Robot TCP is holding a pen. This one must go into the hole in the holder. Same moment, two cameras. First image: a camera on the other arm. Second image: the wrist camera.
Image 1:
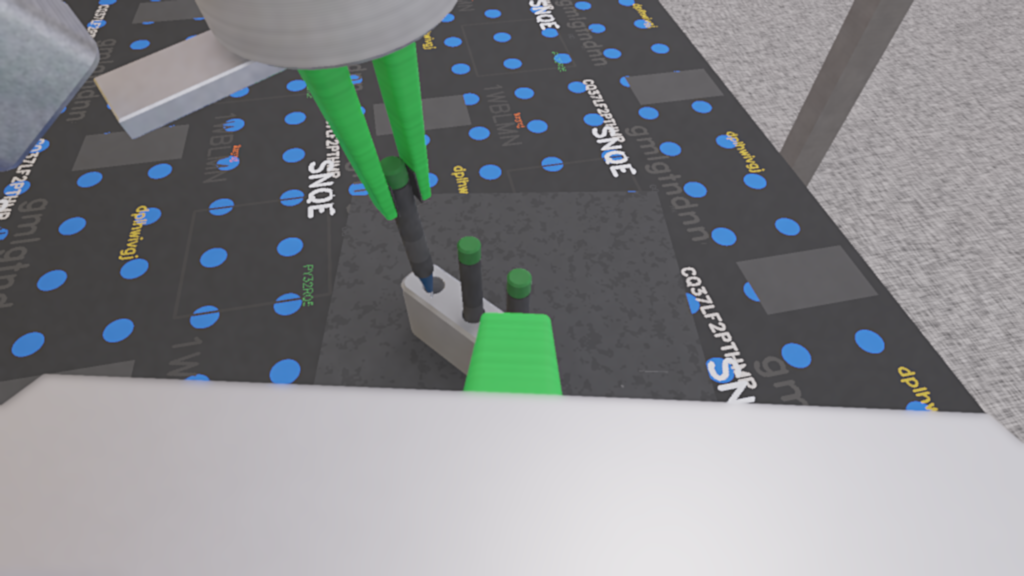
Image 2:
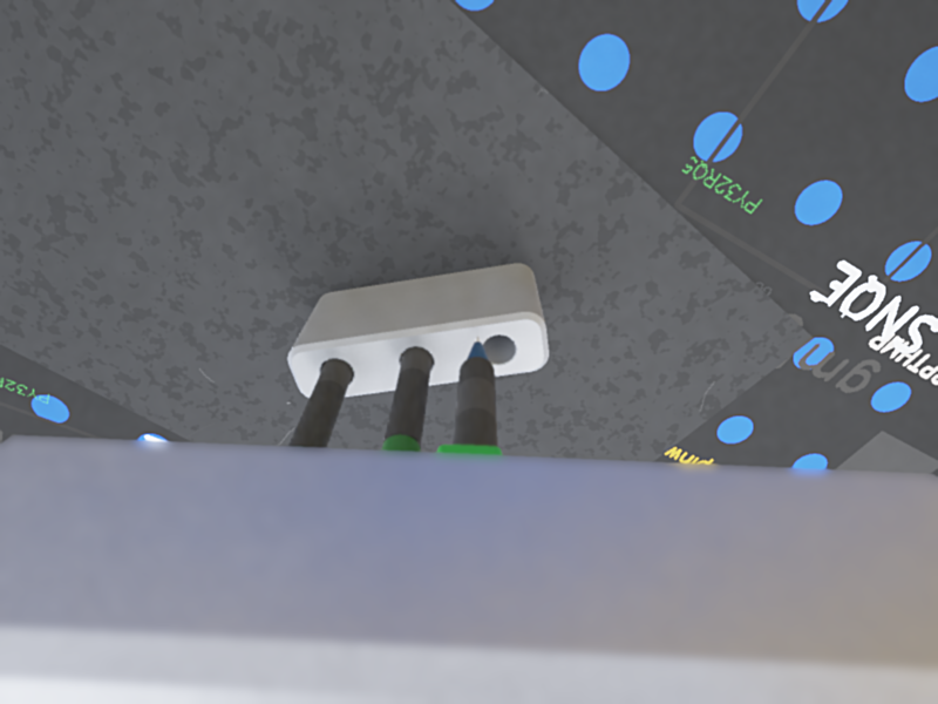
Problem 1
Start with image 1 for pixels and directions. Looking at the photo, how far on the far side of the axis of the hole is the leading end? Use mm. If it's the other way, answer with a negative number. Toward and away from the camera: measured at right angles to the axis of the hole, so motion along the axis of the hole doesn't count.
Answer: -9
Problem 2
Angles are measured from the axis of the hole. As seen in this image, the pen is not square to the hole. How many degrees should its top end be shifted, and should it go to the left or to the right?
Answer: 5 degrees, to the right
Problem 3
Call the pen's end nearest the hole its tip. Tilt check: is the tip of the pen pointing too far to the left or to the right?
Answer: right
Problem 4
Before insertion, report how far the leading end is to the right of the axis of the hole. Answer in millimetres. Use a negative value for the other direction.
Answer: -2
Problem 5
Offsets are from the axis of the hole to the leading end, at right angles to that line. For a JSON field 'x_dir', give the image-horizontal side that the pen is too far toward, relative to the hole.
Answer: left
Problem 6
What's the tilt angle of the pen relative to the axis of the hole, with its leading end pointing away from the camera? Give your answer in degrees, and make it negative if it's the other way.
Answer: 3
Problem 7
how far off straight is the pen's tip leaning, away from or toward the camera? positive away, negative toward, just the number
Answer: +3°
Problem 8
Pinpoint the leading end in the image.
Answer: (432, 296)
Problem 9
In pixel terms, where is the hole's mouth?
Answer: (433, 285)
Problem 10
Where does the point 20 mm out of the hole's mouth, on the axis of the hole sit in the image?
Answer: (429, 260)
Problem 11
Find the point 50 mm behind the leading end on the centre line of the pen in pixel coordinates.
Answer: (413, 236)
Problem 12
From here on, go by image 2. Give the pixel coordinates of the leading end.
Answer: (477, 337)
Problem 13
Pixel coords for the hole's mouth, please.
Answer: (499, 350)
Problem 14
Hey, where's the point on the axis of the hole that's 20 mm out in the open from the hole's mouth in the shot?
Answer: (501, 383)
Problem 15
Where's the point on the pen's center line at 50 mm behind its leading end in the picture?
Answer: (475, 420)
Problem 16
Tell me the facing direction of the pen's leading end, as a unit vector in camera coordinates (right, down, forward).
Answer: [0.03, -0.44, 0.90]
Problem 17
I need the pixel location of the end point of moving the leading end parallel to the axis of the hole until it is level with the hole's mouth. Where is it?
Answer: (477, 334)
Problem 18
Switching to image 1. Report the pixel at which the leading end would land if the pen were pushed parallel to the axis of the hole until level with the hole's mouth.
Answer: (432, 299)
